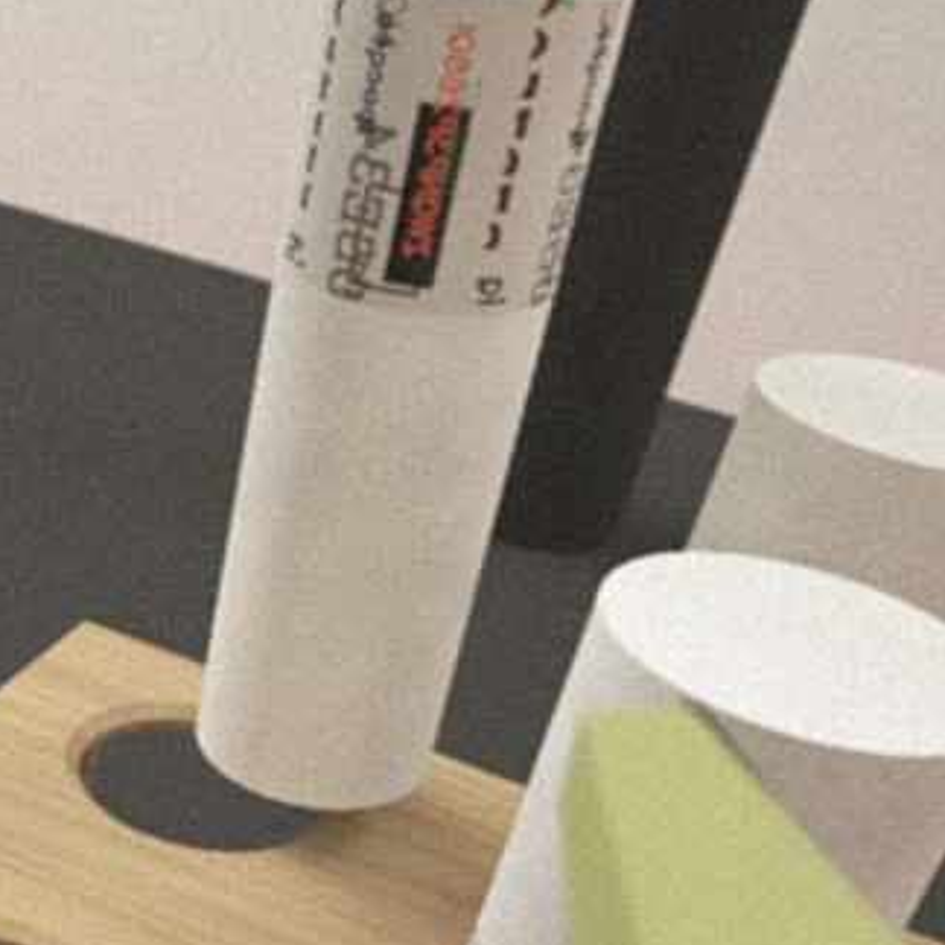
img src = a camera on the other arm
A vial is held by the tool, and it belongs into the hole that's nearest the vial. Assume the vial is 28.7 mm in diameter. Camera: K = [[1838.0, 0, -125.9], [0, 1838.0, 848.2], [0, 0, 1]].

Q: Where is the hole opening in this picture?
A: (198, 772)
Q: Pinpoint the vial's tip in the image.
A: (309, 749)
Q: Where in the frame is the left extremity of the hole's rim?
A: (82, 744)
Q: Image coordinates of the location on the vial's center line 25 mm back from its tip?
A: (348, 573)
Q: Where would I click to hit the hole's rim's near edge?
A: (179, 836)
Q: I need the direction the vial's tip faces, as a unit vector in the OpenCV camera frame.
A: [-0.04, 0.80, 0.60]
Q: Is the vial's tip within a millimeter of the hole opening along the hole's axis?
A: no
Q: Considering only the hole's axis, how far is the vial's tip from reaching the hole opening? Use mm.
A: 6.7 mm
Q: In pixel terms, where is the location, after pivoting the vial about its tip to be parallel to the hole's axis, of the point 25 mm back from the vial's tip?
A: (359, 572)
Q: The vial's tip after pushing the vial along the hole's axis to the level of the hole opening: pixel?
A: (297, 793)
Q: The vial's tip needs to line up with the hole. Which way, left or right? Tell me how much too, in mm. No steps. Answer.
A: 12.8 mm left
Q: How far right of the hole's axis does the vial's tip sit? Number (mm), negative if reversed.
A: 12.8
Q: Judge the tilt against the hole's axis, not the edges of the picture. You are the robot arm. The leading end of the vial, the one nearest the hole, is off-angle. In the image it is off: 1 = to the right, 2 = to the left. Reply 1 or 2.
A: 1
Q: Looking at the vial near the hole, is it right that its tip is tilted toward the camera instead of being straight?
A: No
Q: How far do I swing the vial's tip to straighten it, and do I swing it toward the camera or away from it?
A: 2°, toward the camera
